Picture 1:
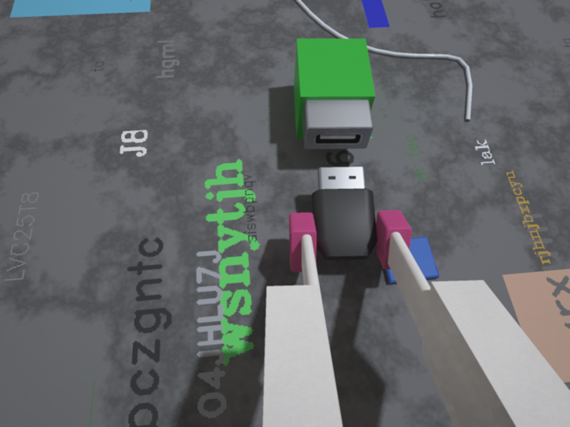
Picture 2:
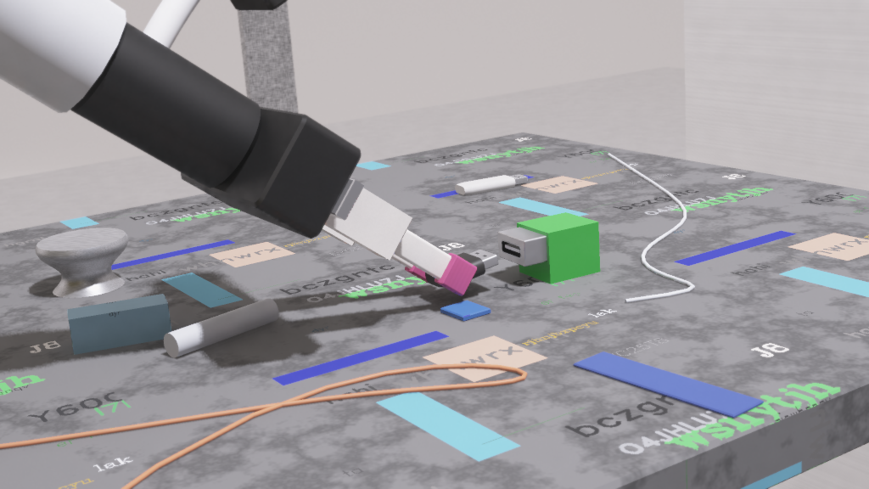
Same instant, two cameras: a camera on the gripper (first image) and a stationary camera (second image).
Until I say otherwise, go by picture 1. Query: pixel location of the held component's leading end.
(340, 169)
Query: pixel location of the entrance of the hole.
(337, 138)
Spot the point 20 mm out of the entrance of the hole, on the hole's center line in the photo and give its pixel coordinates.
(342, 181)
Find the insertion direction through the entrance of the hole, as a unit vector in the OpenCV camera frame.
[-0.03, -0.89, 0.46]
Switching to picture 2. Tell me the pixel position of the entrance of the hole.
(511, 249)
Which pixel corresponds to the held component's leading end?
(489, 256)
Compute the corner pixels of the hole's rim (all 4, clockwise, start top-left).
(501, 240), (520, 246), (520, 258), (502, 251)
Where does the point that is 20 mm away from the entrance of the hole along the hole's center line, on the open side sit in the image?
(479, 256)
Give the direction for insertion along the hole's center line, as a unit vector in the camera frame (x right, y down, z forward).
[0.87, -0.19, 0.46]
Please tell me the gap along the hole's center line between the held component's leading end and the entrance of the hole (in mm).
14 mm
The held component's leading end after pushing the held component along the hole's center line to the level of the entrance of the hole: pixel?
(511, 251)
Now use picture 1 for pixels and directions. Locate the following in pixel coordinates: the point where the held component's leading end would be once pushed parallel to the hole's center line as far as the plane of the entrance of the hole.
(337, 141)
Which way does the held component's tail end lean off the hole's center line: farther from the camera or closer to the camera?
Farther
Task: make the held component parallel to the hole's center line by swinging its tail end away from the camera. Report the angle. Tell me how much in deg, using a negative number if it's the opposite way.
-9
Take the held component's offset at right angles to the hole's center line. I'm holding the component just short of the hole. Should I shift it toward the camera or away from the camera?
I should shift it toward the camera.
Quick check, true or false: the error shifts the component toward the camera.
False
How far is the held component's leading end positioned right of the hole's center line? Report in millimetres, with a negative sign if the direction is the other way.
0
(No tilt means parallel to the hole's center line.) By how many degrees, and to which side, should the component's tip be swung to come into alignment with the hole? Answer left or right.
2 degrees, left
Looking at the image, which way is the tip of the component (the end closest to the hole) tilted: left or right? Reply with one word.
right
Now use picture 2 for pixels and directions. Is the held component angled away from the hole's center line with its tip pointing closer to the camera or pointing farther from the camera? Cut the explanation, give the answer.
Closer
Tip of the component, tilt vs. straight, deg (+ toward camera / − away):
3°
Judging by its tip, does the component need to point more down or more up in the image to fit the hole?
down
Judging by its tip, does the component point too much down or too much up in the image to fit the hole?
up
